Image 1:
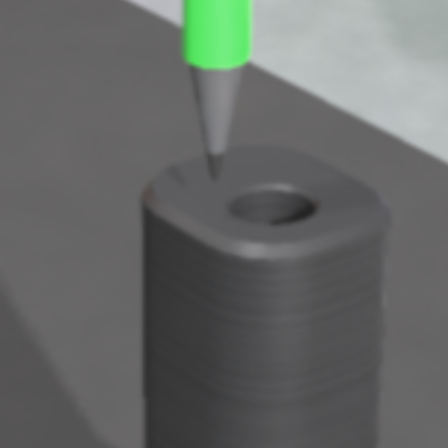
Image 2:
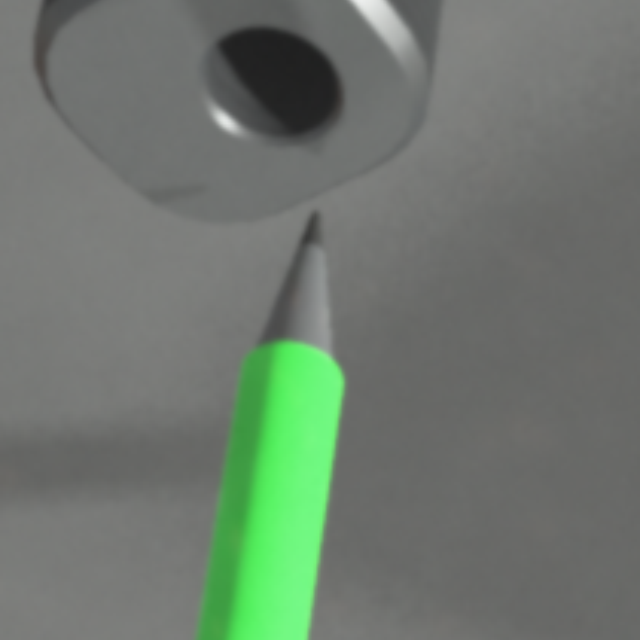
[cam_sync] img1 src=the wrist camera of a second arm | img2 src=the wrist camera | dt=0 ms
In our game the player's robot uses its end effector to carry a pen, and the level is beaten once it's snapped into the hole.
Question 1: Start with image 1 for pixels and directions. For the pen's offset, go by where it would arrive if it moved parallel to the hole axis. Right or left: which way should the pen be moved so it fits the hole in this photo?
right
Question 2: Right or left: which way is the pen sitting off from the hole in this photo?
left
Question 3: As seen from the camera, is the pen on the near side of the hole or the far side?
near
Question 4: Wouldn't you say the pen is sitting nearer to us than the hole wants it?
Yes
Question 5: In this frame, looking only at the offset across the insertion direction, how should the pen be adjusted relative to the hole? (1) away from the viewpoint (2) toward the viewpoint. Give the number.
1
